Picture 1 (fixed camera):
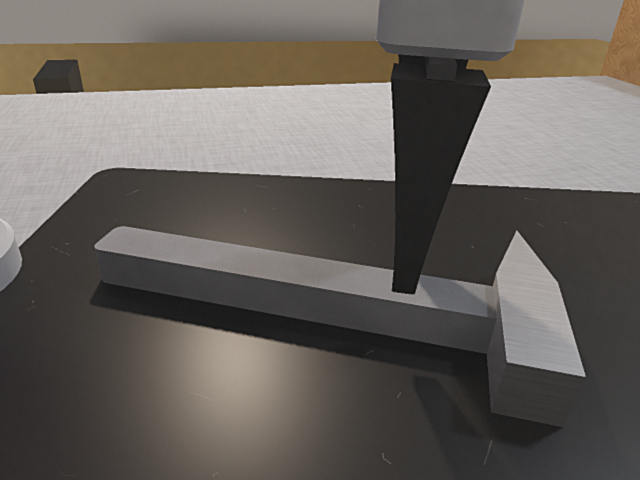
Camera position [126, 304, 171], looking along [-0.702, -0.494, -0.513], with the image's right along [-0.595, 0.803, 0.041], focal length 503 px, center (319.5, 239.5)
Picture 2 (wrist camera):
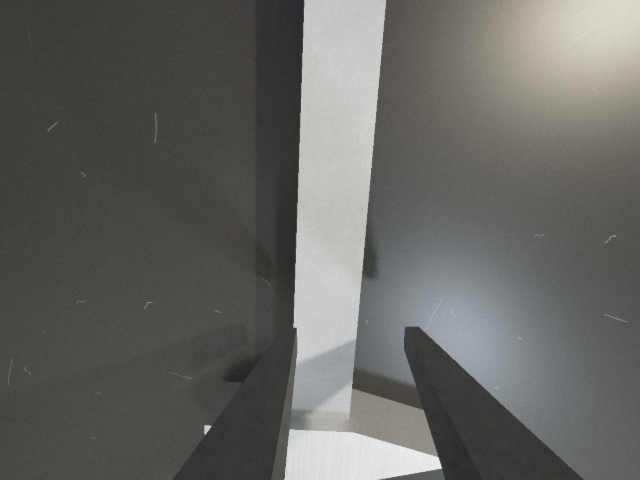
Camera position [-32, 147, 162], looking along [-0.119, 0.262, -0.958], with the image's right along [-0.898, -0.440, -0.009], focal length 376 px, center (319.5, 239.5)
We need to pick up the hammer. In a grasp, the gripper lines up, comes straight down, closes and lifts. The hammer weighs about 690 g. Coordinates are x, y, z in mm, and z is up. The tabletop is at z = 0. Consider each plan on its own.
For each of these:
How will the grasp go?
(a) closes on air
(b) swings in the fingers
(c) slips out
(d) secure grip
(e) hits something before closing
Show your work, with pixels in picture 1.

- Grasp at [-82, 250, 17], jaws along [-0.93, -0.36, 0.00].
Open fingertips: [467, 332] and [468, 281]
Their height above the table: 17 mm
Way in: clear.
The fingers overlap it by 5 mm from their tips.
Width at the pads: 26 mm
Once gripped, the pads press on it head-on.
Weight: about 690 g
Center of mass: [495, 319], 14 mm horizontally from the middle of where it's gripped
The pads can hold that.
Answer: d

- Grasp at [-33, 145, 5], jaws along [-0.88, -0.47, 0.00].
Open fingertips: [236, 314] and [257, 268]
Their height above the table: 5 mm
Way in: clear.
The fingers overlap it by 17 mm from their tips.
Width at the pads: 26 mm
Once gripped, the pads press on it head-on.
Weight: about 690 g
Center of mass: [495, 319], 130 mm horizontally from the middle of where it's gripped
That's more twist than the pads can resist.
Answer: b
